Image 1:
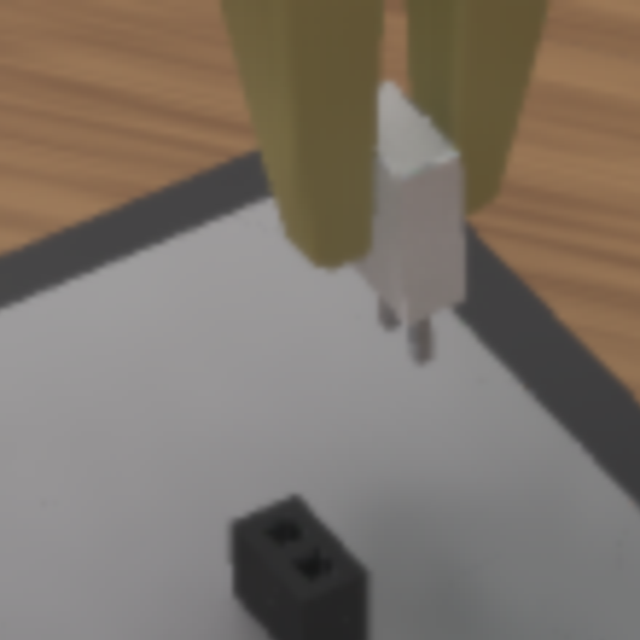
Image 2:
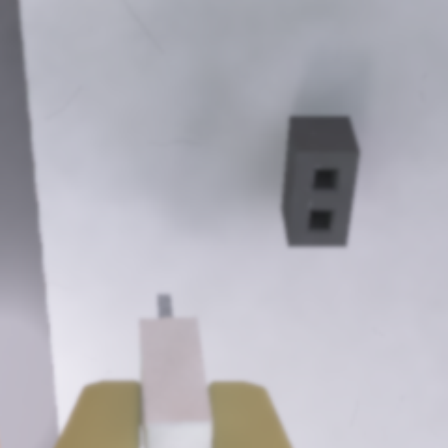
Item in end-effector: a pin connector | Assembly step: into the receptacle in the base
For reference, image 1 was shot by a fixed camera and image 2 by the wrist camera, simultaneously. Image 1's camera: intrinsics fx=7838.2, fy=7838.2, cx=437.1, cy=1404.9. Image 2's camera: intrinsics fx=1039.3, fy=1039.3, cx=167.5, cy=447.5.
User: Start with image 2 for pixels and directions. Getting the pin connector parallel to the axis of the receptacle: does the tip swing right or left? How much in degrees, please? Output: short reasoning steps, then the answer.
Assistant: Tip at (163, 318)
20 mm back along its center line: (175, 433)
If it were straight, that would be at (165, 438)
The difference has a component of 10.5 px right
At about 10.06 px/mm, that's 10.5 / 10.06 = 1.0 mm
Its tail end leans asin(1.0 / 20) = 3° that way, so its tip points left
Final answer: right, 3 degrees

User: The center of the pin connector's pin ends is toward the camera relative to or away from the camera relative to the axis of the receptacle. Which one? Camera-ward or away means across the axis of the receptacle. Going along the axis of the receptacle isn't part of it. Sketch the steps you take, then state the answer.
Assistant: Image 2: tip at (163, 318), receptacle at (322, 201)
Image 1: tip at (405, 341), receptacle at (299, 547)
Let g be the gap along the axis, d the offset away from image 2's camera, and s the offset to the right in image 2
s ≈ -19.1 mm
In image 2 it looks 7.9 mm out along the axis: 0.52 g + 0.85 d + 0.13 s = 7.9
In image 1 it looks 17.7 mm out along the axis: 0.73 g + 0.53 d - 0.43 s = 17.7
Solving: g = 7.4 mm, d = 7.7 mm
Final answer: away

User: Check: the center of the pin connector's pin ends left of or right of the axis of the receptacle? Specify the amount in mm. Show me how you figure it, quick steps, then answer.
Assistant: Tip at (163, 318), receptacle at (322, 201)
Gap along the axis ≈ 7.2 mm
Pushed straight in, it lands at (163, 282)
Its miss has a component of 167.5 px left
Scale that way ≈ 8.75 px/mm
Offset = 167.5 / 8.75 = 19.1 mm
Final answer: left, 19.1 mm

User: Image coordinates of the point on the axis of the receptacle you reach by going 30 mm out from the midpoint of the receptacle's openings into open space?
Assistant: (362, 371)

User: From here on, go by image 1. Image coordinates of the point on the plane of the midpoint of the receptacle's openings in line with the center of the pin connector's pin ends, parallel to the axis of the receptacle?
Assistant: (406, 402)

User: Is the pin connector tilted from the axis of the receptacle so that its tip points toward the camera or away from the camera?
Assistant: away

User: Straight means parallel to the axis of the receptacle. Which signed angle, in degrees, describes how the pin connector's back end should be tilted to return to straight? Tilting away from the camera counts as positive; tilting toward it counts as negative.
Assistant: +3°
